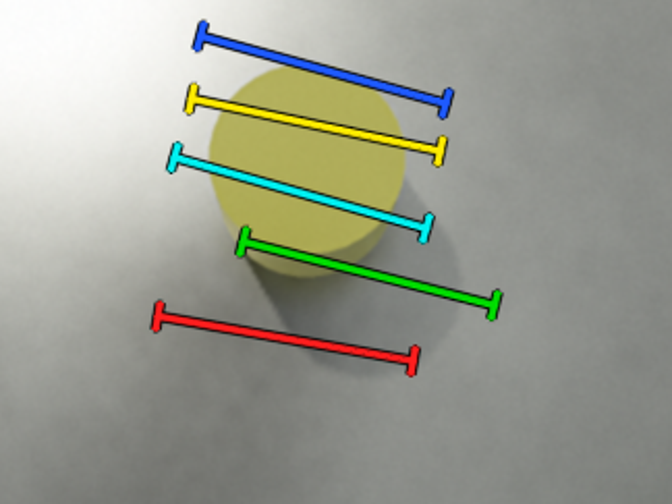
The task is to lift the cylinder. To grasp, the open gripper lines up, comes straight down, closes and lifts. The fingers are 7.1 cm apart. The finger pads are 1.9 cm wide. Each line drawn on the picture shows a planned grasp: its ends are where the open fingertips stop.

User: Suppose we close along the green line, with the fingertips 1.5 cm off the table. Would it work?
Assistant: No
